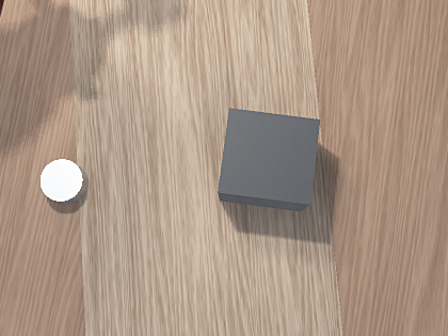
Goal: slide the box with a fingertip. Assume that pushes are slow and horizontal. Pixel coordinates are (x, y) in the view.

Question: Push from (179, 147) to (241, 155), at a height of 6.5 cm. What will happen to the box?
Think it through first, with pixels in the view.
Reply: In the view, it goes mostly right.
The center of mass is at (267, 162). Projected to the push's height, it's at (268, 157).
The push's line passes through the center of mass.
Pushing right, through the center of mass, slides it with almost no turn.
Answer: It slides along with almost no turn.
